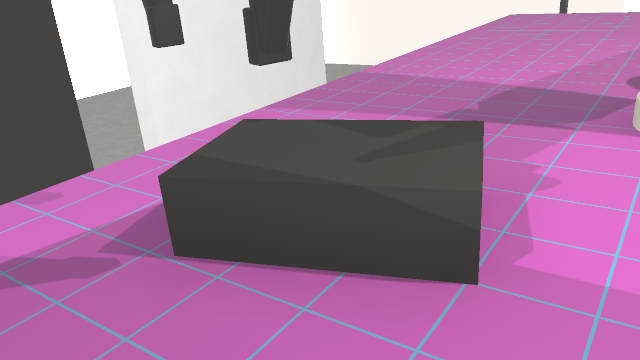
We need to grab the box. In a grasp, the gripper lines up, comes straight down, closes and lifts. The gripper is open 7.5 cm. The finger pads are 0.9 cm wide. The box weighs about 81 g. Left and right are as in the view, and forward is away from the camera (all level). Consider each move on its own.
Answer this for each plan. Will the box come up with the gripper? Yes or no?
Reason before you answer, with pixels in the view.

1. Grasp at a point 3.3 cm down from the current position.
Open fingertips: [185, 121] and [276, 159]
Their height above the table: 4.5 cm
Way in: clear.
Between the pads: nothing. They close 1.0 cm short of it.
Answer: No

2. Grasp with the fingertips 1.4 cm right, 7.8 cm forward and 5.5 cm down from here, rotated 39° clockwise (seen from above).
Open fingertips: [272, 153] and [286, 113]
Their height above the table: 2.3 cm
Way in: a finger hits the box at [280, 134].
Answer: No
